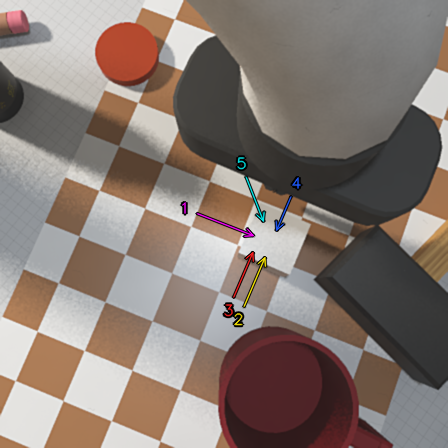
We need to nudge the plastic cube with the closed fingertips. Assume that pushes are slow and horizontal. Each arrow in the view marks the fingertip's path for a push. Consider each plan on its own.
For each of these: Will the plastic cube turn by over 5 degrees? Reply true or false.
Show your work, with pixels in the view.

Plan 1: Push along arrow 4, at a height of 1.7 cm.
Center of mass: (272, 241)
Path: (290, 196) to (276, 229)
The line of the push goes through the center of mass.
That leaves almost no lever to turn it.
Answer: false

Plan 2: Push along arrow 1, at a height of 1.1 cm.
Center of mass: (272, 241)
Path: (197, 213) to (253, 235)
The line of the push goes through the center of mass.
That leaves almost no lever to turn it.
Answer: false
